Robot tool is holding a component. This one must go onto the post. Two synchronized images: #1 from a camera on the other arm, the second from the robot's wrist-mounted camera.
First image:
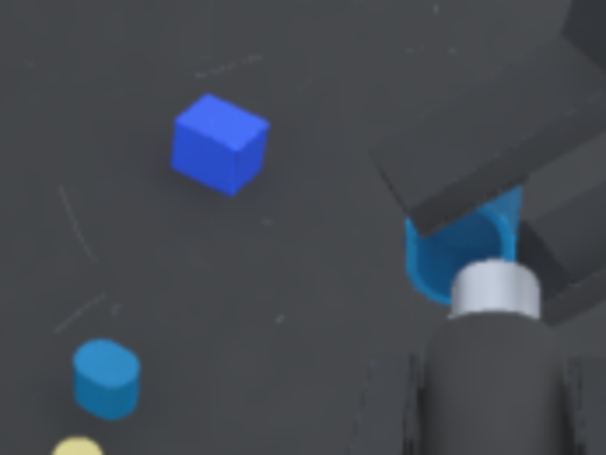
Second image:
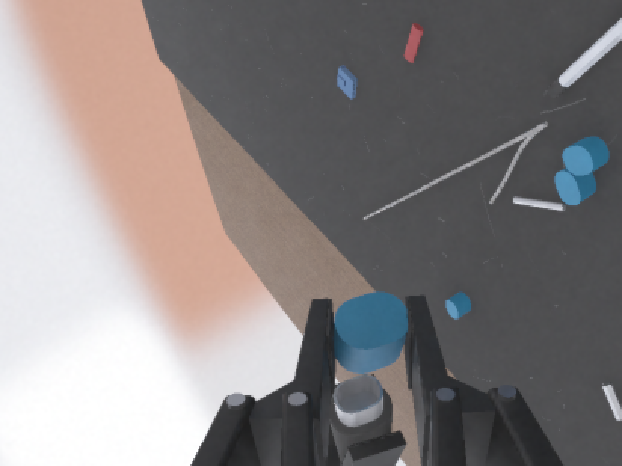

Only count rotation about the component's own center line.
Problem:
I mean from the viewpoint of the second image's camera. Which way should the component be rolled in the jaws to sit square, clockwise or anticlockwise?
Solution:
Clockwise

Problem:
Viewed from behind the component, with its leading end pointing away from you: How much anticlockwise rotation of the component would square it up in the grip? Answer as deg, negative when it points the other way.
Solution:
-21

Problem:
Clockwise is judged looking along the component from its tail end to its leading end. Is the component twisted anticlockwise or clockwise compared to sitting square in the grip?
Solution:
Anticlockwise

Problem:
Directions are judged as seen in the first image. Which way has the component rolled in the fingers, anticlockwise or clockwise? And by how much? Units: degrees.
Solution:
21° clockwise
